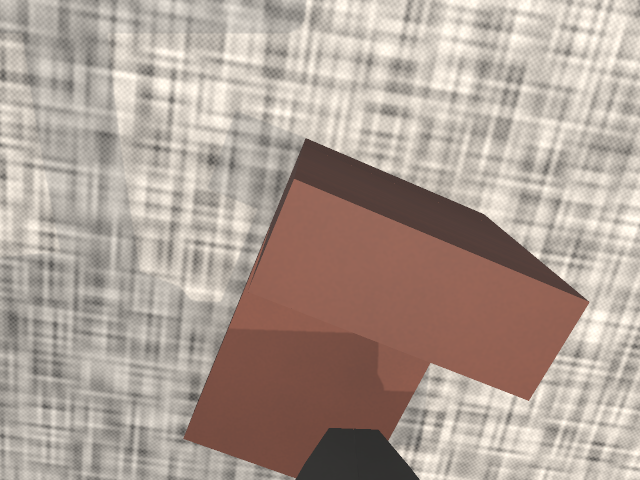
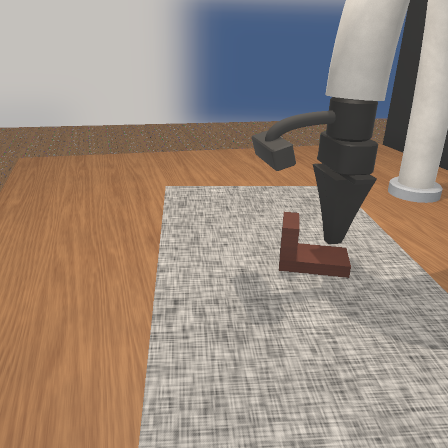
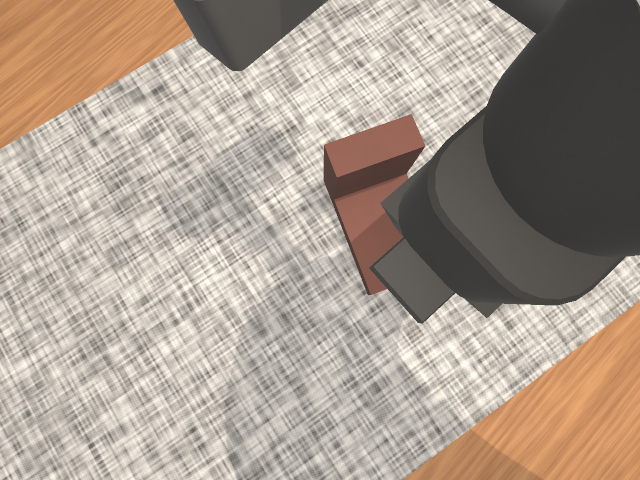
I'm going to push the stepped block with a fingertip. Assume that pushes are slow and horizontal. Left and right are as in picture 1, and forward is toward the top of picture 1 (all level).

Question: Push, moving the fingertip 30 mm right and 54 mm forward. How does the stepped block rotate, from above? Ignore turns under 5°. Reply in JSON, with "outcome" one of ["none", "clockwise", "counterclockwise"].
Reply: {"outcome": "counterclockwise"}

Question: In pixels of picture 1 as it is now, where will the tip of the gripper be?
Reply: (494, 241)

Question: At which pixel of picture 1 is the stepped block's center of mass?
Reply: (354, 303)

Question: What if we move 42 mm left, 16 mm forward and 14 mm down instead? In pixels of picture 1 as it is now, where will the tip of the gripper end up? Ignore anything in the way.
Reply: (187, 368)
